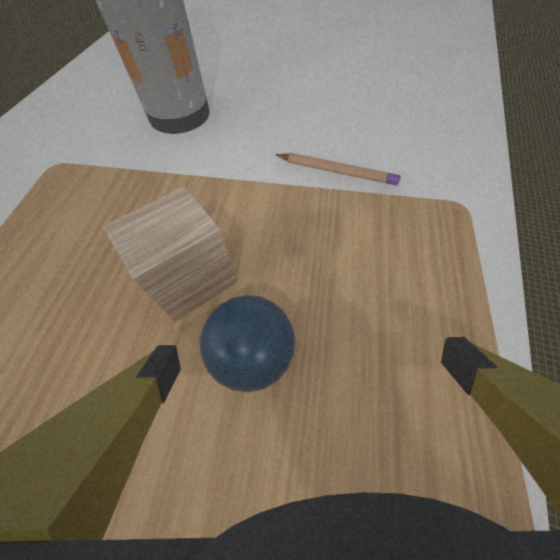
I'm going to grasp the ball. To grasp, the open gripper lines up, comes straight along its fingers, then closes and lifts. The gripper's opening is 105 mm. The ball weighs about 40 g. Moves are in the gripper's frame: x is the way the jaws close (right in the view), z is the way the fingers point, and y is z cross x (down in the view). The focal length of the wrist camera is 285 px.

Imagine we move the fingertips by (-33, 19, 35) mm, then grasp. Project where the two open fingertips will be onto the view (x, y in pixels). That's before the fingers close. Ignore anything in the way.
(145, 348) and (339, 342)

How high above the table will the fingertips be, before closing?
24 mm

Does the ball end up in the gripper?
Yes.
